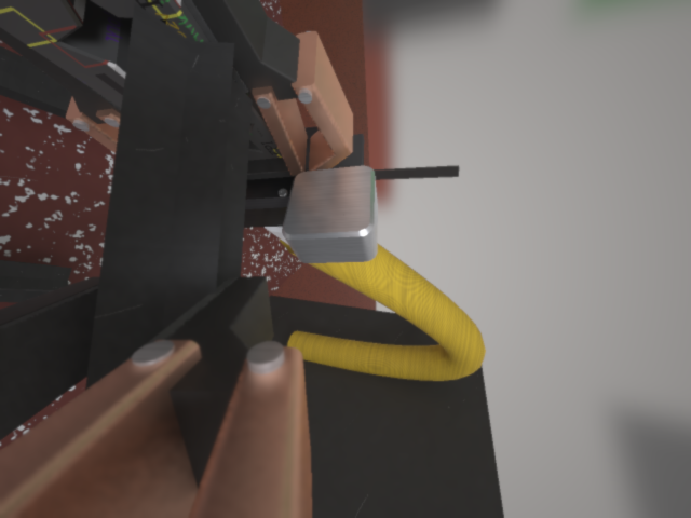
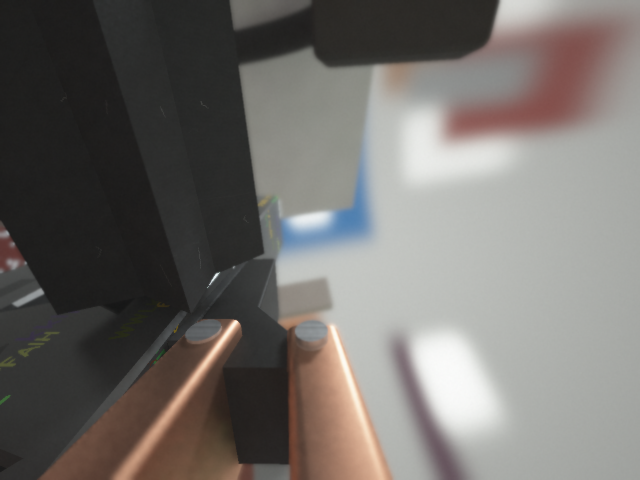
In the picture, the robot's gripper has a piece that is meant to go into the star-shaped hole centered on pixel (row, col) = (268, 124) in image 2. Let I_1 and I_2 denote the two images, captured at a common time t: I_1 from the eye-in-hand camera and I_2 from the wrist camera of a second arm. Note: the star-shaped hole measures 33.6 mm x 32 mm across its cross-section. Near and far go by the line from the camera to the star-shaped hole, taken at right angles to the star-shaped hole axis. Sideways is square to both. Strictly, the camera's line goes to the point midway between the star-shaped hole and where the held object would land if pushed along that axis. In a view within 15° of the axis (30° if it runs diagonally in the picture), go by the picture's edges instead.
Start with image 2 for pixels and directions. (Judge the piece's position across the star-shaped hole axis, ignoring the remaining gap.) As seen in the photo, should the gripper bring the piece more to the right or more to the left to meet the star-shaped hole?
It should bring it more to the left.

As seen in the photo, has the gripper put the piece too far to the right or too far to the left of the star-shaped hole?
It has put it too far to the right.

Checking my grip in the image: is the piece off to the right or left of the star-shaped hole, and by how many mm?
Right, 8.9 mm

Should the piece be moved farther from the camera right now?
Yes

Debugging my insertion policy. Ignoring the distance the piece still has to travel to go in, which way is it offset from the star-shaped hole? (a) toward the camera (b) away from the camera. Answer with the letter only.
a
